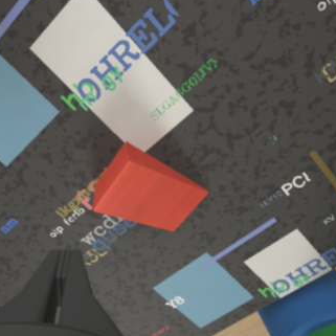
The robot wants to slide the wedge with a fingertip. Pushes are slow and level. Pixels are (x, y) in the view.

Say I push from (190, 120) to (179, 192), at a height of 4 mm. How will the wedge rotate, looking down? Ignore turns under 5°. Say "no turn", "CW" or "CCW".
CW
